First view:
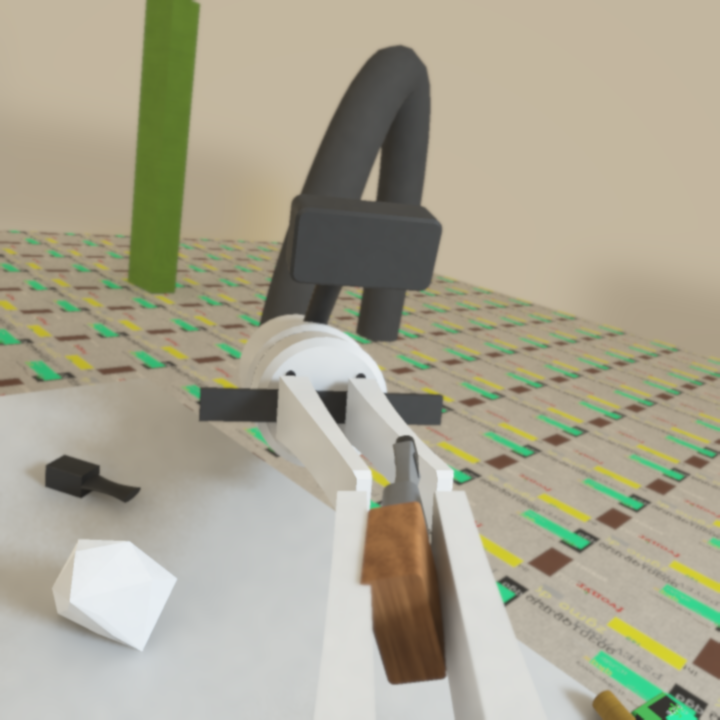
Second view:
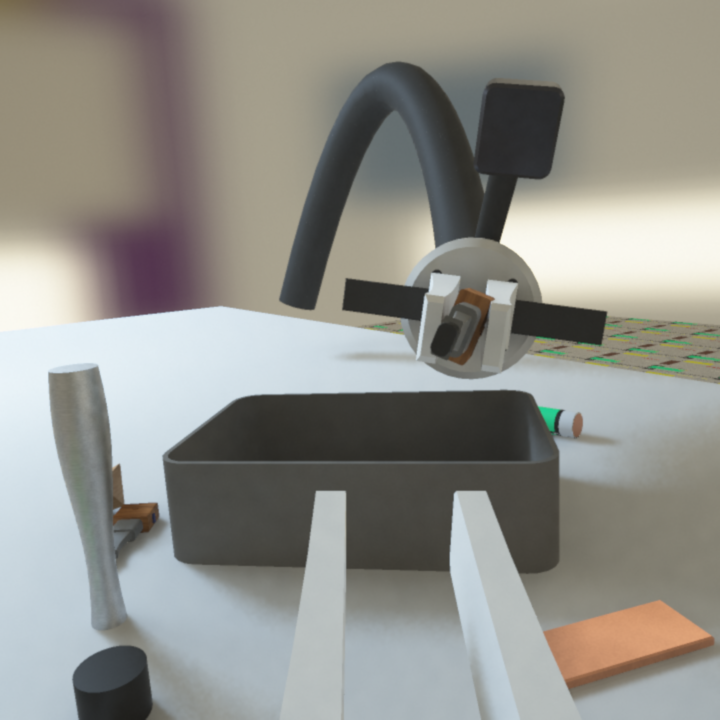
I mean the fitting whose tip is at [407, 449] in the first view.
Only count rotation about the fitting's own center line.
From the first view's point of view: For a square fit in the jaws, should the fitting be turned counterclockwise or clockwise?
Clockwise
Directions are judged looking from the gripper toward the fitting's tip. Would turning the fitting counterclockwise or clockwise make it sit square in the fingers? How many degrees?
Clockwise, 14°
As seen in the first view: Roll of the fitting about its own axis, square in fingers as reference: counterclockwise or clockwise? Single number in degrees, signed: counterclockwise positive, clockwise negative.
14
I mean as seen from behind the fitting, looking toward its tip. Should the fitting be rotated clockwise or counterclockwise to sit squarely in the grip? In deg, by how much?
Clockwise, 14°
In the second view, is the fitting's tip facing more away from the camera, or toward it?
Toward
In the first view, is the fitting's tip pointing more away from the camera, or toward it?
Away
